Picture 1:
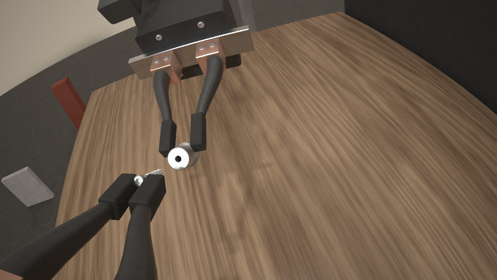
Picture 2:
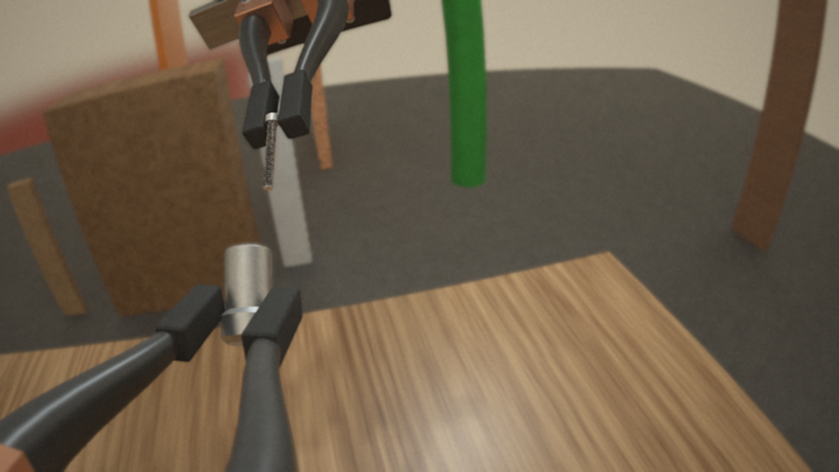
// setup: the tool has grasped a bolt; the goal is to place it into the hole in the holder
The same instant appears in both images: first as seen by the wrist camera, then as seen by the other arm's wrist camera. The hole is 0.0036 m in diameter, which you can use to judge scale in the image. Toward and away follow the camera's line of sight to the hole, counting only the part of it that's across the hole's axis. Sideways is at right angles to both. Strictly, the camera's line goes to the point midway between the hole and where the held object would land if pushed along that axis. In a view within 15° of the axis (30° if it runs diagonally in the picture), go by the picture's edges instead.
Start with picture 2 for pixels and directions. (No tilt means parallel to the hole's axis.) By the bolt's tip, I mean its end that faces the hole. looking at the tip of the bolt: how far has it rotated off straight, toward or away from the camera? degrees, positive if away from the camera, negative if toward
+2.0°
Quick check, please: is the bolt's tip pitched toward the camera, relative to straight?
No
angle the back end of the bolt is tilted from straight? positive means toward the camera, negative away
+2.0°
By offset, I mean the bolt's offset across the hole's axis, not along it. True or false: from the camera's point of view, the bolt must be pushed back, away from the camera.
False
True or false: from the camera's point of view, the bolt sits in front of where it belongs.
False
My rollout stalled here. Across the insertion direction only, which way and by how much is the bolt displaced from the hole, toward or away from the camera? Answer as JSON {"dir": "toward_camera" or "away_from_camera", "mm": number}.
{"dir": "away_from_camera", "mm": 1.4}
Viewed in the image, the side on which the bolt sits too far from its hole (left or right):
Right
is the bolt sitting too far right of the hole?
yes
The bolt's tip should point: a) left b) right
b
